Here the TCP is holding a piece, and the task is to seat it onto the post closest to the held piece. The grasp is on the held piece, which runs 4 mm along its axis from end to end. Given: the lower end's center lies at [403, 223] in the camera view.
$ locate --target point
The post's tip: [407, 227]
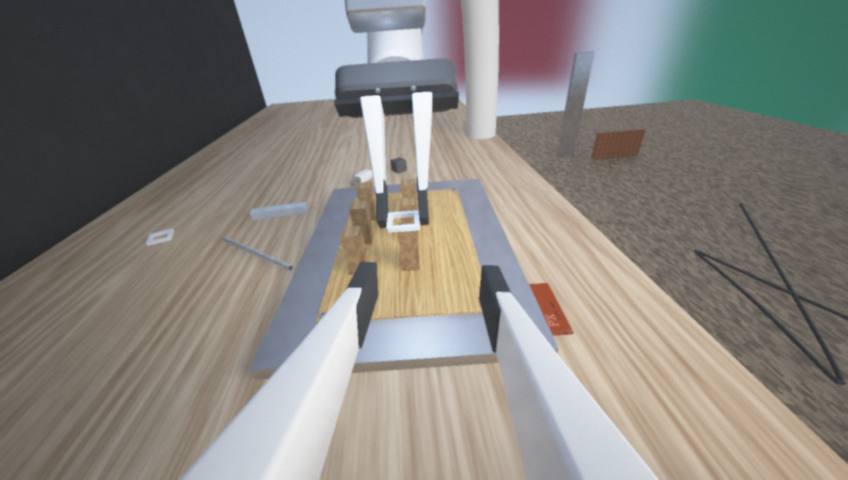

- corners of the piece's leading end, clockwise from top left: [388, 216], [418, 214], [419, 230], [387, 232]
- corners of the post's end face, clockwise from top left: [398, 223], [416, 221], [416, 231], [397, 232]
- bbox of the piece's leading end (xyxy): [387, 214, 419, 232]
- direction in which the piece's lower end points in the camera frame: [0.07, 0.83, 0.56]
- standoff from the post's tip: 15.3 mm
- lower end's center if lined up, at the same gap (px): [405, 213]
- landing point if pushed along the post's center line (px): [405, 237]

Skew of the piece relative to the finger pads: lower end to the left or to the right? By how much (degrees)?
Unclear from this view: probably between 17° left and 33° right. I'd look again from closer, or from another side.

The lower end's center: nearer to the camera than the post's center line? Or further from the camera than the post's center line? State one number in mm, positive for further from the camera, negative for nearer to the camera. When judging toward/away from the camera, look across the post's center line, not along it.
-18.1

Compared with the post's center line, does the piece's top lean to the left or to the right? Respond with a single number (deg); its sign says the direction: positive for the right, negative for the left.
-1

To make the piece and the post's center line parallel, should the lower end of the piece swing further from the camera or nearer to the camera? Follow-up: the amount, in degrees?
0°
